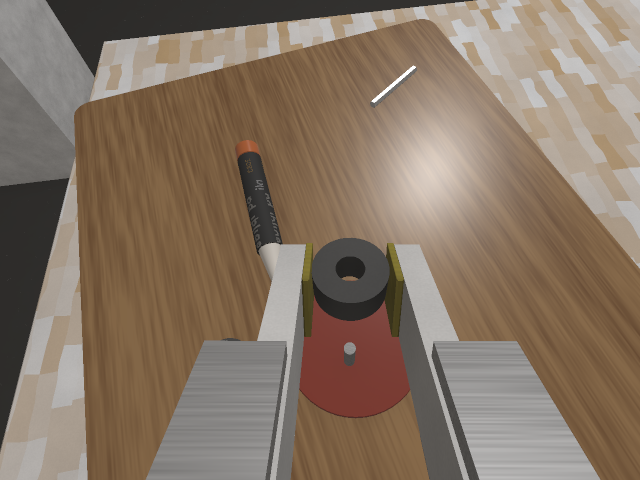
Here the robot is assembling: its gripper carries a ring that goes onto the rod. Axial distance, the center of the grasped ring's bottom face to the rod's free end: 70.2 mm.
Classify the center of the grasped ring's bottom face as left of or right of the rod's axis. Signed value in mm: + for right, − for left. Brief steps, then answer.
Lower end at (349, 288), rod at (349, 348)
Gap along the axis ≈ 70.2 mm
Pushed straight on, it lands at (348, 340)
Its miss has a component of 1.7 px left
Scale that way ≈ 1.91 px/mm
Offset = 1.7 / 1.91 = 0.9 mm
=> -0.9

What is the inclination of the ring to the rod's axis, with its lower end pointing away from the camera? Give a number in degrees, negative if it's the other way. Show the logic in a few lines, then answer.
If it were straight, the ring would be seen about 23° from end-on
It's seen about 31° from end-on
Its top leans 31 - 23 = 8° farther from the camera, so its lower end points closer to the camera
=> -8

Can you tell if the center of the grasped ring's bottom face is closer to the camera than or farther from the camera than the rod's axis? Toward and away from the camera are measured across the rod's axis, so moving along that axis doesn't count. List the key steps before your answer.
Lower end at (349, 288), rod at (349, 348)
Gap along the axis ≈ 70.2 mm
Pushed straight on, it lands at (348, 340)
Its miss has a component of 7.4 px farther from the camera
Scale that way ≈ 1.9 px/mm
Offset = 7.4 / 1.9 = 3.9 mm
=> farther
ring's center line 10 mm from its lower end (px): (350, 273)
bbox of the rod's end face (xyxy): [343, 342, 355, 354]
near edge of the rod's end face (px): (349, 354)
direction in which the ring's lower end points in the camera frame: [0.03, 0.61, 0.79]
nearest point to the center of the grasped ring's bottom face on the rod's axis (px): (351, 297)
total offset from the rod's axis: 4.0 mm
